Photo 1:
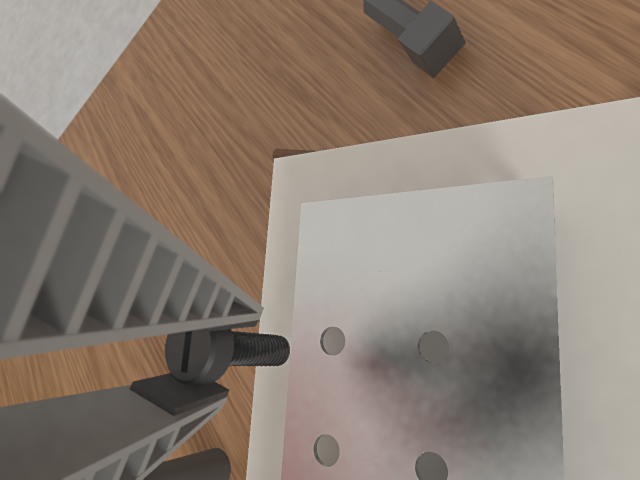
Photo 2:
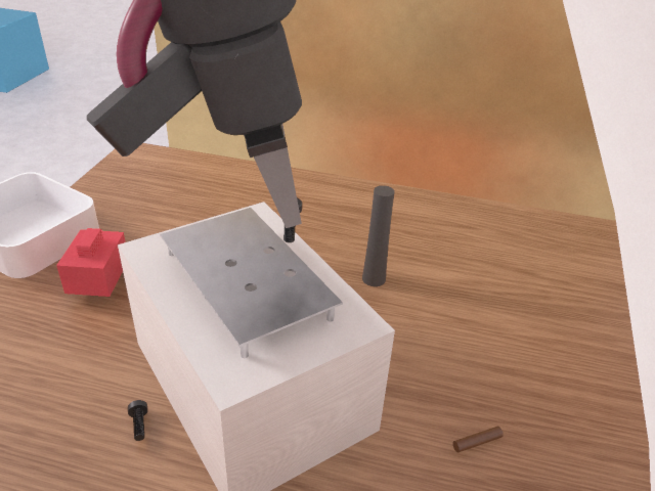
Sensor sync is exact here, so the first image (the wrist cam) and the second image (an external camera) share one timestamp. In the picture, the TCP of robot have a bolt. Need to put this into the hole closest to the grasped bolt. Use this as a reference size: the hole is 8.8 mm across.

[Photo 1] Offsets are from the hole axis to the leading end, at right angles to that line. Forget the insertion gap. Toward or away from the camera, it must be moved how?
Toward the camera

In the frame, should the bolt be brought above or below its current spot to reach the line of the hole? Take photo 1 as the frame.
Above

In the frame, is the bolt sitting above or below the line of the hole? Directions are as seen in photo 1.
Below

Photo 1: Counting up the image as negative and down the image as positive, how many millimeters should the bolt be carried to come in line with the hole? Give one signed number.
-3.6 mm

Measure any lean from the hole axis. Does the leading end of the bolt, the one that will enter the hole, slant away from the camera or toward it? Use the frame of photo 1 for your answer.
toward

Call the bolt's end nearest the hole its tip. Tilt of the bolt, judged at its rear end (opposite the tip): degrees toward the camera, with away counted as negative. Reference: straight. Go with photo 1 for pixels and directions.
-3°
